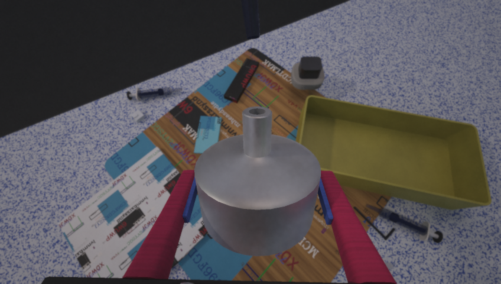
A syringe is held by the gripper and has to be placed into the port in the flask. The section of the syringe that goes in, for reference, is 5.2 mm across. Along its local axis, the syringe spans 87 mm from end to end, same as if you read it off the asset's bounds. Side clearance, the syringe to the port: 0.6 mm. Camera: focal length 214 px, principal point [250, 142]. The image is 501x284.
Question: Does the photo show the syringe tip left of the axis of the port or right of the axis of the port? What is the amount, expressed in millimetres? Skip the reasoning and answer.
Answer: left, 1.2 mm
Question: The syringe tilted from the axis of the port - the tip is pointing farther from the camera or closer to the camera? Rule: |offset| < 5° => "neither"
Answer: farther
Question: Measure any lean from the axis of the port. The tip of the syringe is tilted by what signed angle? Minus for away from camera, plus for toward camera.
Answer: -9°
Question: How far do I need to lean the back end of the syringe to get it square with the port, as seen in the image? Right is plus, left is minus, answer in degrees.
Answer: 6°
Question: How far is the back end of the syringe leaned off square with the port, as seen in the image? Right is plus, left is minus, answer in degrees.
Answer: -6°
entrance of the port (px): [257, 111]
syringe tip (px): [253, 37]
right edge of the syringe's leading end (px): [259, 36]
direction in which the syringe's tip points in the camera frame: [0.12, 0.77, 0.62]
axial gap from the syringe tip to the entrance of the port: 25.2 mm
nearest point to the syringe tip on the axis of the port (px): [257, 37]
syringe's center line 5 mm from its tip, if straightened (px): [253, 19]
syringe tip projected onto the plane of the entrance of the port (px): [254, 110]
